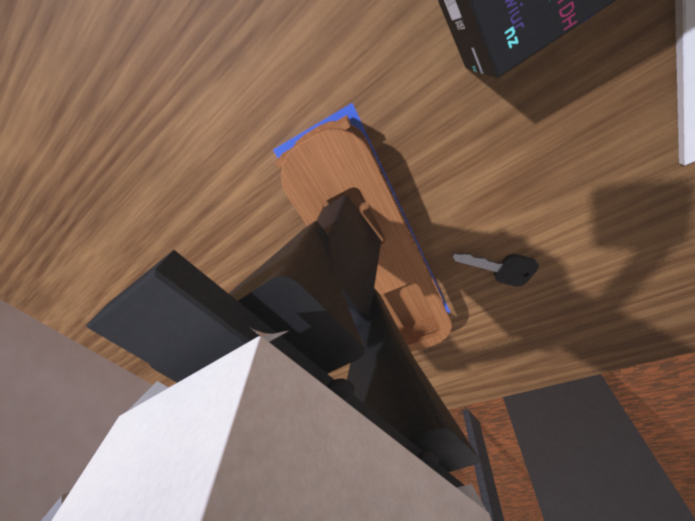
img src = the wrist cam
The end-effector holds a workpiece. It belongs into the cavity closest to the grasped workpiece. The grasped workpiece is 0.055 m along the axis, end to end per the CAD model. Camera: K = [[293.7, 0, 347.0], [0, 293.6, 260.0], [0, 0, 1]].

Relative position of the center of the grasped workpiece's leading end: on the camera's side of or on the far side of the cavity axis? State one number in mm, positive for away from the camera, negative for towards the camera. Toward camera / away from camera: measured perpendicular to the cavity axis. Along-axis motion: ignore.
-1

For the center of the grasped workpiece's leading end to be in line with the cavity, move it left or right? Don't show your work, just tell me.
right

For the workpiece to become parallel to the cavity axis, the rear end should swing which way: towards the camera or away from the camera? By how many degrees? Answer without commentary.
towards, 5°

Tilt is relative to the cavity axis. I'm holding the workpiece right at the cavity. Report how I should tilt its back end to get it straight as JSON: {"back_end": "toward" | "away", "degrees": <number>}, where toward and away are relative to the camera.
{"back_end": "toward", "degrees": 5}

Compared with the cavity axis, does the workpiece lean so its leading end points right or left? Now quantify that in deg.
right, 10°

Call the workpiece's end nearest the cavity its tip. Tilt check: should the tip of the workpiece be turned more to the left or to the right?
left

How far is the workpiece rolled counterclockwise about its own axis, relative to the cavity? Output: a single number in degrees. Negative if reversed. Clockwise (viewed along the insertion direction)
8

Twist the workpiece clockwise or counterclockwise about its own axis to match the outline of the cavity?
clockwise
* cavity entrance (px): (355, 223)
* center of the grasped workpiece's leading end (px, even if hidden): (352, 225)
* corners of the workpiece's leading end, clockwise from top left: (322, 209), (346, 194), (380, 240), (357, 251)
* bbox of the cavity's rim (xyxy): [319, 184, 387, 257]
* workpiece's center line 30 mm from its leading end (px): (341, 261)
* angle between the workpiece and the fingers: 12°
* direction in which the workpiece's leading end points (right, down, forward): [0.18, -0.62, 0.76]
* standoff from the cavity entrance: 3 mm
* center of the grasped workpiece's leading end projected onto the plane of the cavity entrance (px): (352, 222)
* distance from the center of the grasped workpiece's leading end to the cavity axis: 2 mm
